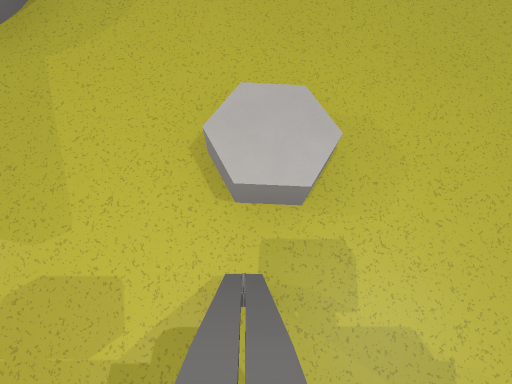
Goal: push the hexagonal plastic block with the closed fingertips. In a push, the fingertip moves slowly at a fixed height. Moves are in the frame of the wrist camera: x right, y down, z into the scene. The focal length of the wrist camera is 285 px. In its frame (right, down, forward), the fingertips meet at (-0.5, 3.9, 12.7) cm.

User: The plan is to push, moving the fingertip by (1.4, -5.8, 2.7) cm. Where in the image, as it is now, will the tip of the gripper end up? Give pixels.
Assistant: (271, 156)

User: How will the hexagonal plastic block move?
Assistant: It slides along with almost no turn.

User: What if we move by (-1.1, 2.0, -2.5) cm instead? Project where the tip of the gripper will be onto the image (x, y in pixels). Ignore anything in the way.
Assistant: (209, 356)
